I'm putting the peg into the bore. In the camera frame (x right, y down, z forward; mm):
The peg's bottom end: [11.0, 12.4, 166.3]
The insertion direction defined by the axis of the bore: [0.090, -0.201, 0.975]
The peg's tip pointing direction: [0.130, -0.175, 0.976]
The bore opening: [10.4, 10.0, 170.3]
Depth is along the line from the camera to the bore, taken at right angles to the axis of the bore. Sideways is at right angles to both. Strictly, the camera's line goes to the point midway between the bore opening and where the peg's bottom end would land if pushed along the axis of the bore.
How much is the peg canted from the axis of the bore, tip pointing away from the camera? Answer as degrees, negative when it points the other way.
1
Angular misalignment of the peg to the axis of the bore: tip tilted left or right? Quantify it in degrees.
right, 2°
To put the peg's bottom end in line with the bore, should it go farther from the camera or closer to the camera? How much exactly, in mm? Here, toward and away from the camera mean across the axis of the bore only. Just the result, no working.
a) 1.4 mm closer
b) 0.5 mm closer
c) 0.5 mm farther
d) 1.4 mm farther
a
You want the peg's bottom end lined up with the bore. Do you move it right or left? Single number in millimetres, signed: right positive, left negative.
-1.1
